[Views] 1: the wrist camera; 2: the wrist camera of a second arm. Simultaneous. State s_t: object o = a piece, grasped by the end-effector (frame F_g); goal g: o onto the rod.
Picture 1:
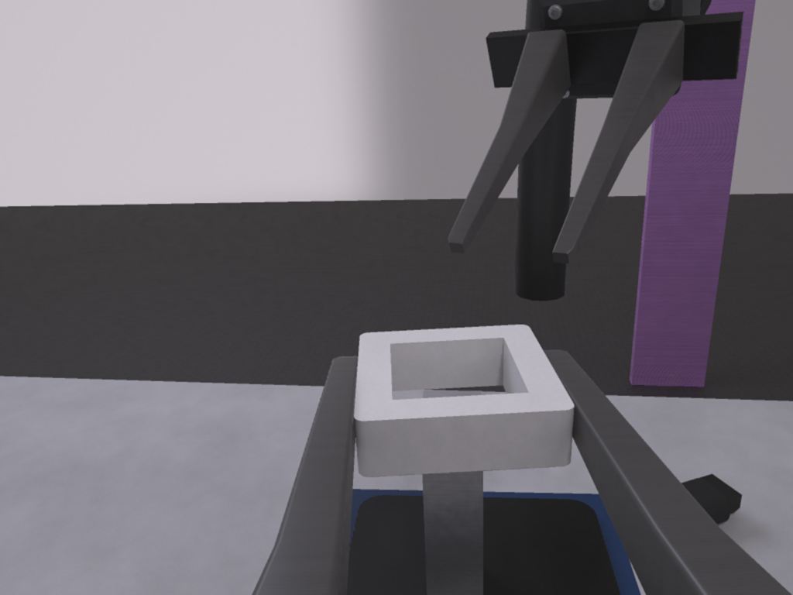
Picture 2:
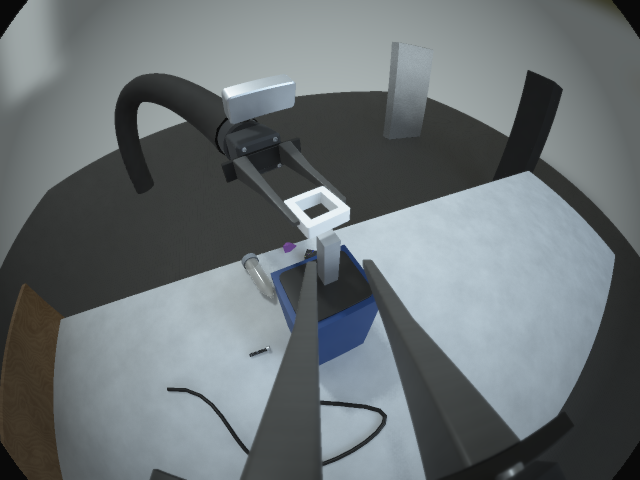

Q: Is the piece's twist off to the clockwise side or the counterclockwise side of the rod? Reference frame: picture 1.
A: counterclockwise
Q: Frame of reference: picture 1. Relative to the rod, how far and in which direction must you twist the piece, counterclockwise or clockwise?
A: Twist it 6.8° clockwise.
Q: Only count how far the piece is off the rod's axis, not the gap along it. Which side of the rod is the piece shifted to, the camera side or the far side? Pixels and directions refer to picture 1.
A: The camera side, 17 mm.
